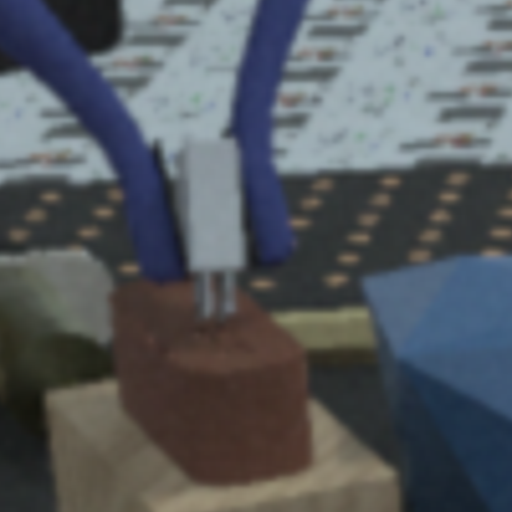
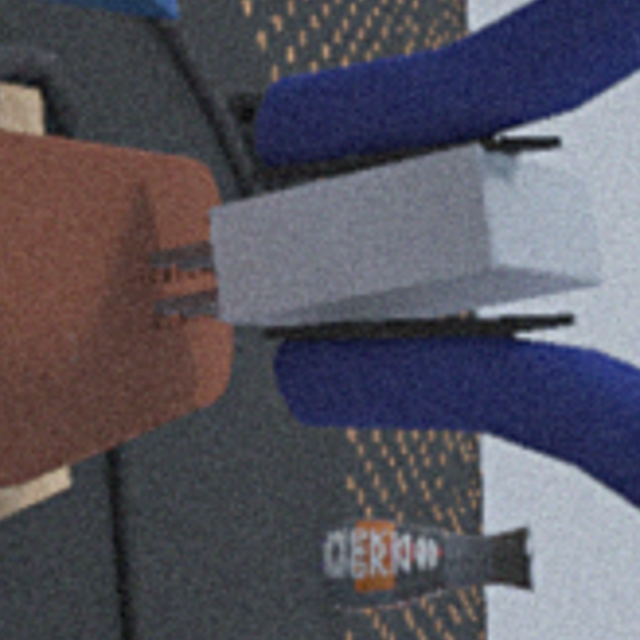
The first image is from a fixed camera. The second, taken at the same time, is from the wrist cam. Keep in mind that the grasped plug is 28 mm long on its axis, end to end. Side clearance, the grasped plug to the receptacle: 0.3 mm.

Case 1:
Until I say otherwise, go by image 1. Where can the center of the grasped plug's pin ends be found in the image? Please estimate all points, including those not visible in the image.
(215, 316)

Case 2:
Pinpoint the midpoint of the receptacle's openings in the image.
(222, 339)

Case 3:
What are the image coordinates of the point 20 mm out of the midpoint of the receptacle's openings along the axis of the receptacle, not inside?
(210, 220)

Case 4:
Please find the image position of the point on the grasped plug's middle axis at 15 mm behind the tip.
(209, 224)

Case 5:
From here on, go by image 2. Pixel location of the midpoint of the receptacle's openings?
(182, 291)

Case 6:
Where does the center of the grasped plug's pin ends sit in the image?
(211, 290)

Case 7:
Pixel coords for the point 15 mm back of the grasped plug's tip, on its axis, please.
(382, 253)

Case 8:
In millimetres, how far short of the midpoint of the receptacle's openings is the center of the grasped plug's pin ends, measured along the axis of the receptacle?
3.2 mm

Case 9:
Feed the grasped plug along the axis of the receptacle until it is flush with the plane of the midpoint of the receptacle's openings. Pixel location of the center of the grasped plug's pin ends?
(170, 292)

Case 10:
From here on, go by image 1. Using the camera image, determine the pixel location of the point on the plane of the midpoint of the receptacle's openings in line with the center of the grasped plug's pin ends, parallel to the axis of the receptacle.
(217, 334)

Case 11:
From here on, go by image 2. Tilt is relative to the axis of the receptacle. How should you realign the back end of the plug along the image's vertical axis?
Tilt it down

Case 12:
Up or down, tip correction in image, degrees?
Up 7°

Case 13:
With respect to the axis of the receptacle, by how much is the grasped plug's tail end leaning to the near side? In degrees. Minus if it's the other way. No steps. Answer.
20

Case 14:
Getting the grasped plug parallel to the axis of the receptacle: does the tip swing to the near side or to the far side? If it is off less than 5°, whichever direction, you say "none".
Near side

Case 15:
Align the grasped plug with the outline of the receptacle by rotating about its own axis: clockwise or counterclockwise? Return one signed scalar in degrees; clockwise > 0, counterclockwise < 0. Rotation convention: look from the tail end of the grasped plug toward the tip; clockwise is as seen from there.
-8

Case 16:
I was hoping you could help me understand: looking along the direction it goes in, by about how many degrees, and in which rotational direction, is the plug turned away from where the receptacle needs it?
8° clockwise

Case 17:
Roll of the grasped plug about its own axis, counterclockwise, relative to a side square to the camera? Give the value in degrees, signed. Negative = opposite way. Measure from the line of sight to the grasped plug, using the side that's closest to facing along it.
-10

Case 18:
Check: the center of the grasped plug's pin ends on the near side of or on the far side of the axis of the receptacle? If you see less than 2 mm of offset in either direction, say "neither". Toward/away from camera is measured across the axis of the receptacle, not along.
Near side

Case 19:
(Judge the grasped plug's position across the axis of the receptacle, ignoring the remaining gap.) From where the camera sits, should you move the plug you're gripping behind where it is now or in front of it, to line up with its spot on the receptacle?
Behind

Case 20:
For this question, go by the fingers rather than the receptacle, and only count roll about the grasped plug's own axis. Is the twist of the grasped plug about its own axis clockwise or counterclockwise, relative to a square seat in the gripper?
Clockwise

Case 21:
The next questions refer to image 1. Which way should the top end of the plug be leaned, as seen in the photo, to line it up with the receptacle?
Left

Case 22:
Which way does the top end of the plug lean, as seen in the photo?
Right
